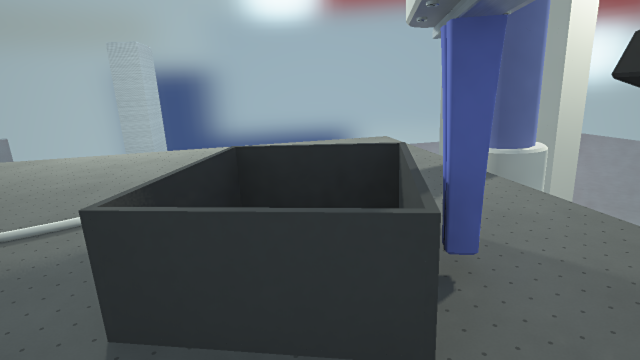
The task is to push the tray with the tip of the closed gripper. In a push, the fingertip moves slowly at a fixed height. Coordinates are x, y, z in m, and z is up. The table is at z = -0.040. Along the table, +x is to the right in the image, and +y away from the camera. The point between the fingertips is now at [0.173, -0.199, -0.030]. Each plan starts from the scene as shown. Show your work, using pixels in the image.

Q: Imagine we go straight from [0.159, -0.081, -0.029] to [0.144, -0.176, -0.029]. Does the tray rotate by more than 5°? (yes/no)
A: Center of mass: [297, 228]
Path: [386, 186] to [391, 231]
Looking along the push, its line passes 0.050 m left of the center of mass.
Pushing on the left turns it clockwise.
Answer: yes

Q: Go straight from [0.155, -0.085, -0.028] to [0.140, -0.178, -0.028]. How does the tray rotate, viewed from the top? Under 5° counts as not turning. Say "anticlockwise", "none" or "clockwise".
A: Center of mass: [297, 228]
Path: [382, 186] to [385, 232]
Looking along the push, its line passes 0.047 m left of the center of mass.
Pushing on the left turns it clockwise.
Answer: clockwise

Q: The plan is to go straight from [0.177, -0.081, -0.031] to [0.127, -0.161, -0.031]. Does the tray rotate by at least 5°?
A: Center of mass: [297, 228]
Path: [409, 188] to [358, 227]
Looking along the push, its line passes 0.017 m left of the center of mass.
Pushing on the left turns it clockwise.
Answer: Yes.
